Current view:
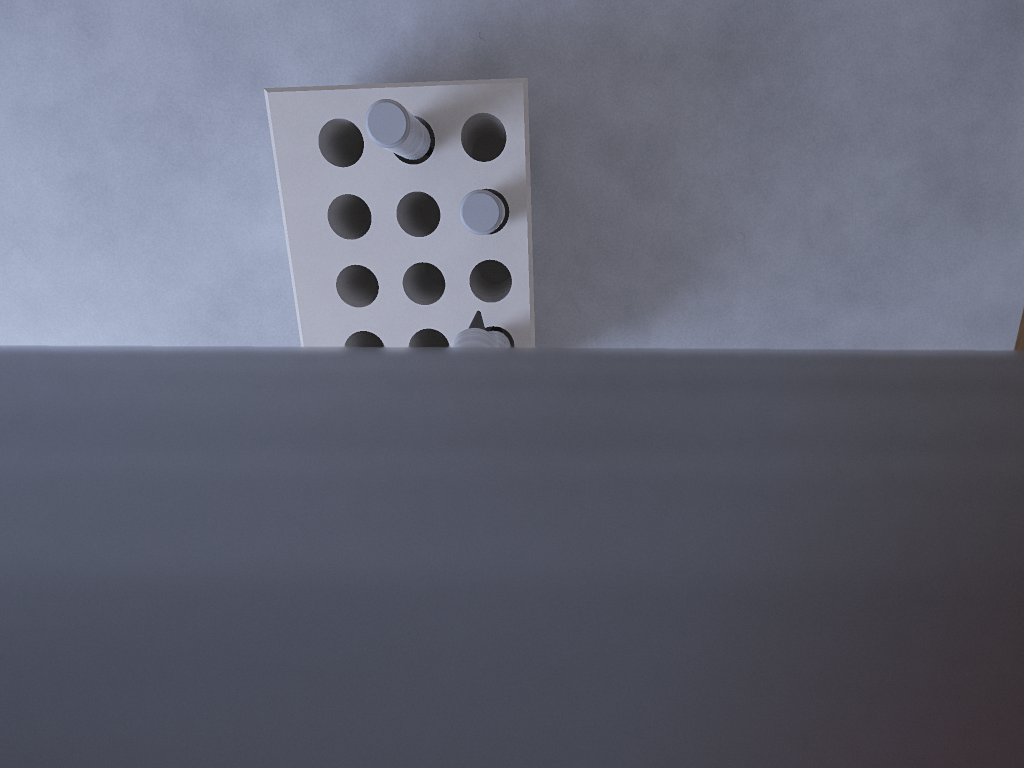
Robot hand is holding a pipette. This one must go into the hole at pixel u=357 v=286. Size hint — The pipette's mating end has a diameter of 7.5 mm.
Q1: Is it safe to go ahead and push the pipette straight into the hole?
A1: No. Swing the pipette's rear end 2.5° left, pivoting on its leading end. Shift the pipette 42.0 mm left and 6.7 mm up in the image. Then slide it straight in.
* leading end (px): (478, 313)
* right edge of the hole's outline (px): (378, 286)
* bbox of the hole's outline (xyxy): [336, 264, 378, 307]
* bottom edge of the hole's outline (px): (359, 307)
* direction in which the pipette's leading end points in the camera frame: [-0.05, -0.29, 0.96]
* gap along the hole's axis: 14.1 mm
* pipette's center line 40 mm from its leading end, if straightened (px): (469, 339)
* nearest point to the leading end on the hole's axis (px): (345, 291)
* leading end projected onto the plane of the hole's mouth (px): (481, 306)
